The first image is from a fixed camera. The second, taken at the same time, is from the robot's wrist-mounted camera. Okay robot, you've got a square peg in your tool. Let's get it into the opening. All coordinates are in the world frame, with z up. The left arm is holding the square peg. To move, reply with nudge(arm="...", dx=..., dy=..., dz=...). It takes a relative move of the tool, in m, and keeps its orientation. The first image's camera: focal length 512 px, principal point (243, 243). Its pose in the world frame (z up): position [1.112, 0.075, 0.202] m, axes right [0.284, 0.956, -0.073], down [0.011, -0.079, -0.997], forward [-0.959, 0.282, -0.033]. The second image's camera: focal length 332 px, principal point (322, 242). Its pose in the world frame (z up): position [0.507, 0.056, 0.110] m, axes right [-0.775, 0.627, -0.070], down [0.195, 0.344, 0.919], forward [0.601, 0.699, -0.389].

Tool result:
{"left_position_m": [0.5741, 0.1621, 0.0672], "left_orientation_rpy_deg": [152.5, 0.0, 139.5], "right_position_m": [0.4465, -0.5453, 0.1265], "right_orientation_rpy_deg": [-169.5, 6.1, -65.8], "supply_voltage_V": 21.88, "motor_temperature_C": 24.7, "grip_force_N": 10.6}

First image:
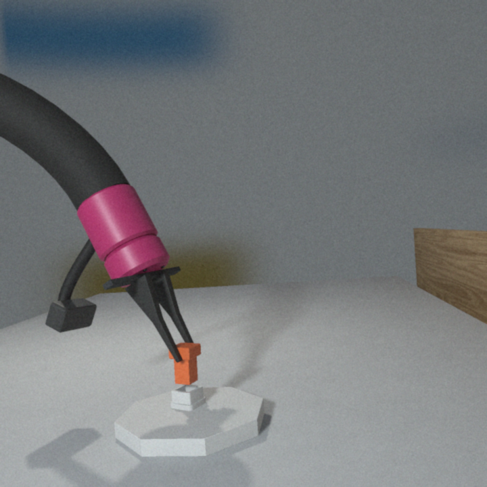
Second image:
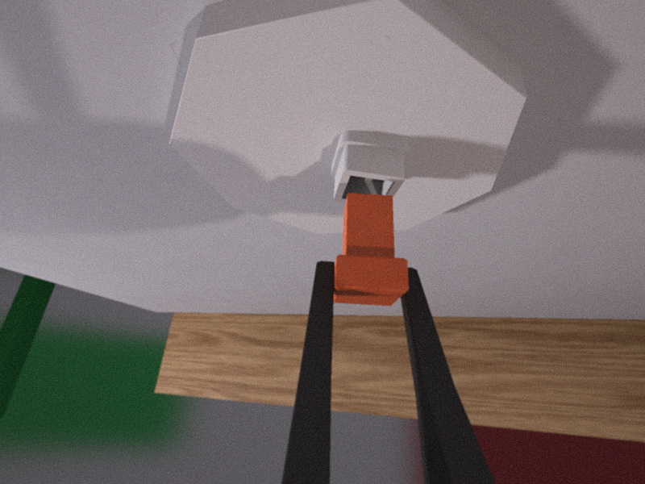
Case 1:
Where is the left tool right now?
[0.5741, 0.1621, 0.0672]
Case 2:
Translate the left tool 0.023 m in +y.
nudge(arm="left", dx=0.0000, dy=0.0230, dz=0.0000)
